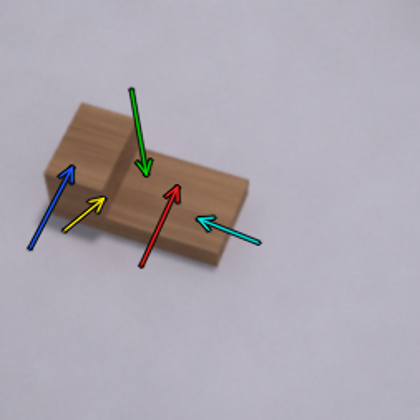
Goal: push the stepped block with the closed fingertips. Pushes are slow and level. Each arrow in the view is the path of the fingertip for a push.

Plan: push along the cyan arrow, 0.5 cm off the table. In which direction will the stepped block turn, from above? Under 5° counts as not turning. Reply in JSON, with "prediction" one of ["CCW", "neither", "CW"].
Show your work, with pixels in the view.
The push goes from [258, 242] to [199, 219].
In the view, it goes mostly left.
The center of mass is at [128, 183]. Projected to the push's height, it's at [129, 192].
The push's line passes through the center of mass.
Pushing left, through the center of mass, slides it with almost no turn.
Answer: {"prediction": "neither"}
